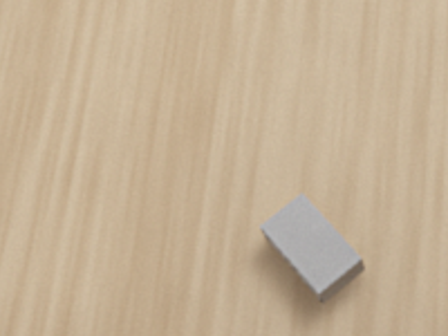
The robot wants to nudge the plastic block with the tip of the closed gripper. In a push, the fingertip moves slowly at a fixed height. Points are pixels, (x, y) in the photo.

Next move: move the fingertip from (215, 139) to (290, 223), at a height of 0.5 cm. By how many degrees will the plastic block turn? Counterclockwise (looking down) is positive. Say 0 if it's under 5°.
0
